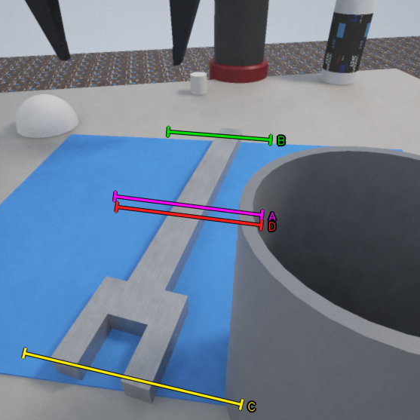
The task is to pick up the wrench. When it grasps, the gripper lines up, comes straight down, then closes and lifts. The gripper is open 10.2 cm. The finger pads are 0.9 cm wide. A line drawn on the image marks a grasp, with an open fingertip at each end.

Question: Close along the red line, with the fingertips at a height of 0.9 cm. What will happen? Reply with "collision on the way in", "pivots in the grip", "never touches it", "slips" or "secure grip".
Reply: secure grip
